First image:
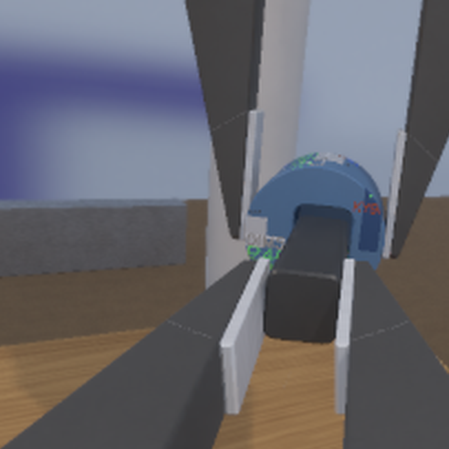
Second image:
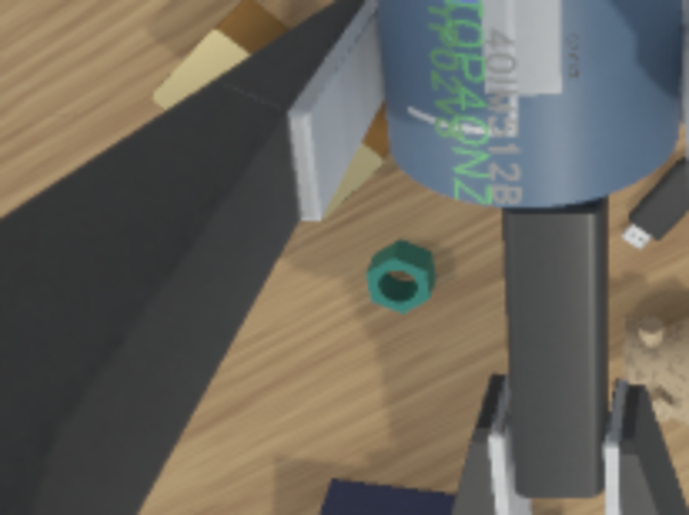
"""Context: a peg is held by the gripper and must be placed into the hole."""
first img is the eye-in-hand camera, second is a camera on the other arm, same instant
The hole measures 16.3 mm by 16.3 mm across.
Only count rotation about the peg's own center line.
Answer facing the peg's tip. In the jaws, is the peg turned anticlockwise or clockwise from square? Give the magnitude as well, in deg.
anticlockwise, 6°
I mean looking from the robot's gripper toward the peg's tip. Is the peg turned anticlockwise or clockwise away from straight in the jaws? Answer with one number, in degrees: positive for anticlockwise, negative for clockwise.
-6
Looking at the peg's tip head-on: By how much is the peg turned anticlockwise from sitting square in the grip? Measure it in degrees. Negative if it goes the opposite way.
+6
